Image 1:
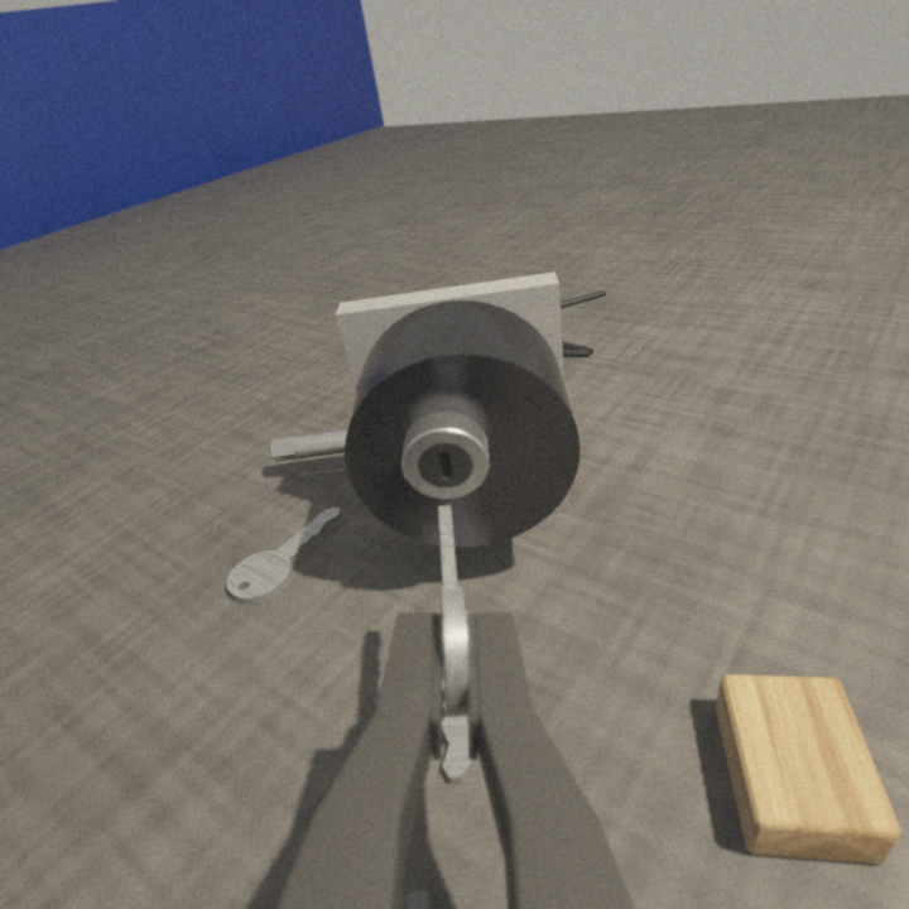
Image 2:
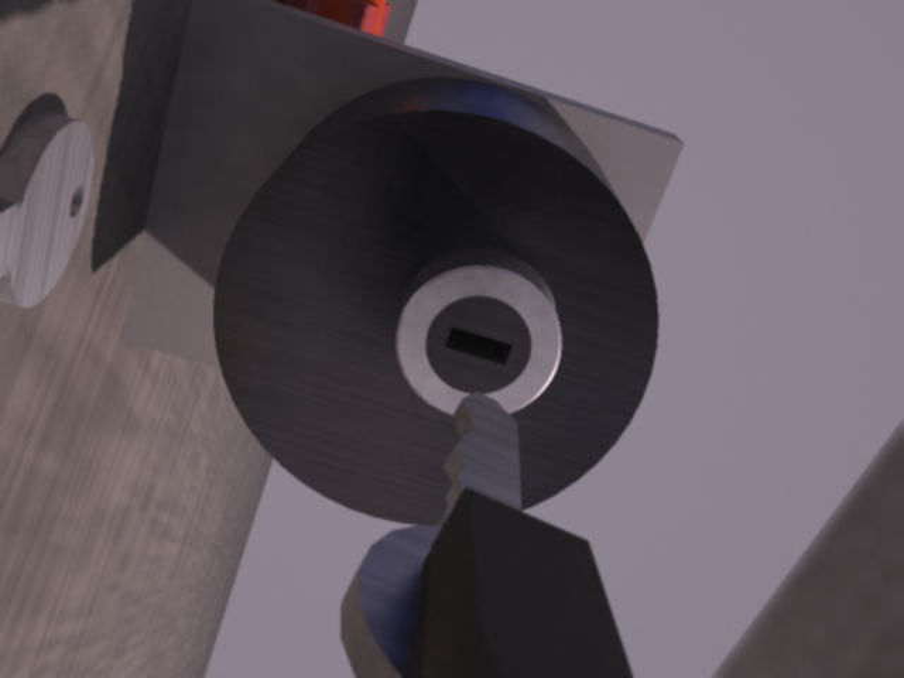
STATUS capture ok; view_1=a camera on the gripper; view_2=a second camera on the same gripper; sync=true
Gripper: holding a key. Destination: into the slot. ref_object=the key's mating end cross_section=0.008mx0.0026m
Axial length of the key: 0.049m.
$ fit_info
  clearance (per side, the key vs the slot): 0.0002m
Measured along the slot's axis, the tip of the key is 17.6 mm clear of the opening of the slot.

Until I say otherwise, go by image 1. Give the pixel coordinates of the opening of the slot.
[445, 466]

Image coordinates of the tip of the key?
[444, 511]

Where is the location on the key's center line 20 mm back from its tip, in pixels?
[448, 574]

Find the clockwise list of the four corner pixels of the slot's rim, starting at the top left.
[436, 453], [448, 451], [453, 478], [442, 480]

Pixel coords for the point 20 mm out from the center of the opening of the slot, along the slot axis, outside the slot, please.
[444, 518]

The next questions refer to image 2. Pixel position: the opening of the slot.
[478, 346]

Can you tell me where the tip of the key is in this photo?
[480, 404]

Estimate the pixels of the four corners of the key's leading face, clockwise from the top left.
[476, 391], [495, 399], [485, 417], [466, 409]

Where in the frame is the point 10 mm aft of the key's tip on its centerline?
[479, 450]

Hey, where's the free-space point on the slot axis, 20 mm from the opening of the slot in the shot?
[479, 413]

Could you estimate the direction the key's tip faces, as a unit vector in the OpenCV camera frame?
[0.04, -0.42, 0.91]

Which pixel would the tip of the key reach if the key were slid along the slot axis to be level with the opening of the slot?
[479, 346]

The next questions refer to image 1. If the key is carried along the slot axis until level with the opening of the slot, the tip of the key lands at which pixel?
[445, 465]

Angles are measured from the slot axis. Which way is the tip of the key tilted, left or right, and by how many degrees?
Left, 3 degrees

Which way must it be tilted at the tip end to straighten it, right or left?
right

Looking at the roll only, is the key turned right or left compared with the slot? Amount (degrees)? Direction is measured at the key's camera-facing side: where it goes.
Right, 8°

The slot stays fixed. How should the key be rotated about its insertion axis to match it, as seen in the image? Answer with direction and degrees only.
counterclockwise 8 degrees
